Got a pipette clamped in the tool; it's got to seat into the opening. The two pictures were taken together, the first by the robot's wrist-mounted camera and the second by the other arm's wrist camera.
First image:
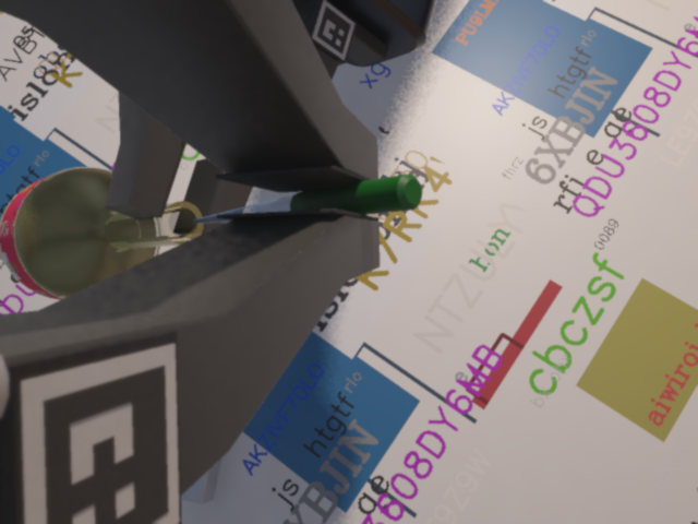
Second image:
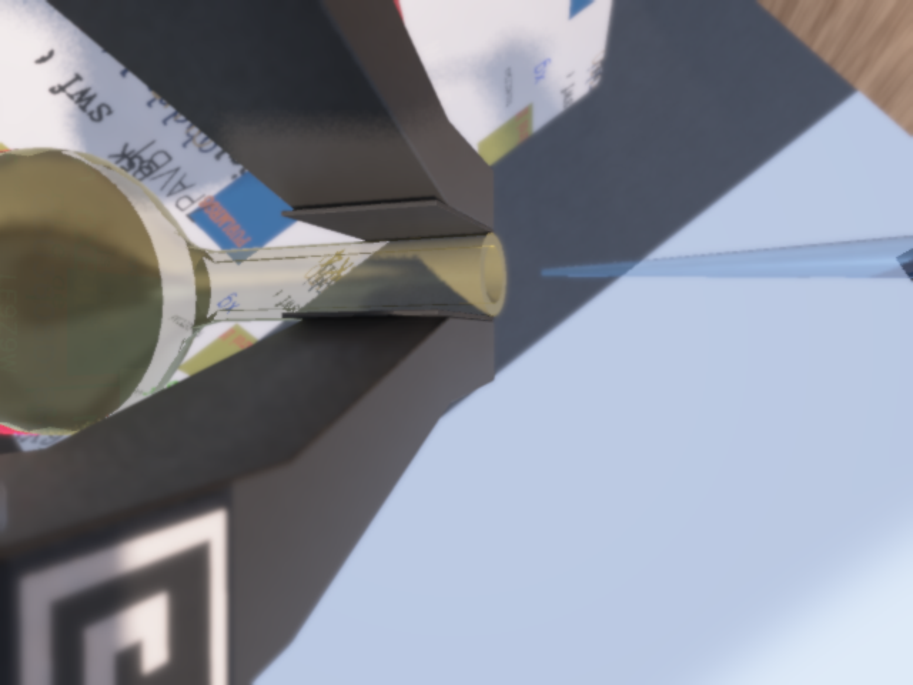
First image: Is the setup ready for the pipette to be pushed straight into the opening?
Yes. It's lined up and straight, so slide it straight in.
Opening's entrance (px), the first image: (183, 222)
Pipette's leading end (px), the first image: (194, 221)
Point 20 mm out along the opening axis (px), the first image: (213, 218)
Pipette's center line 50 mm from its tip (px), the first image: (291, 208)
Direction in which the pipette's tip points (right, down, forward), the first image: [-0.64, 0.00, 0.77]
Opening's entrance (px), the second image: (493, 274)
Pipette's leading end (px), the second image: (542, 272)
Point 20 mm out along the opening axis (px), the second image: (619, 269)
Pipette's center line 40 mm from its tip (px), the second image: (825, 260)
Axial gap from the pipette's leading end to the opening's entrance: 8.0 mm
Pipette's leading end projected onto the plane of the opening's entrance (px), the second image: (493, 274)
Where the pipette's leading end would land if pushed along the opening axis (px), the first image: (183, 222)

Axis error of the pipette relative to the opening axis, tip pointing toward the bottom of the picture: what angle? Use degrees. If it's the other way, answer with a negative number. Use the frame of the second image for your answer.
0
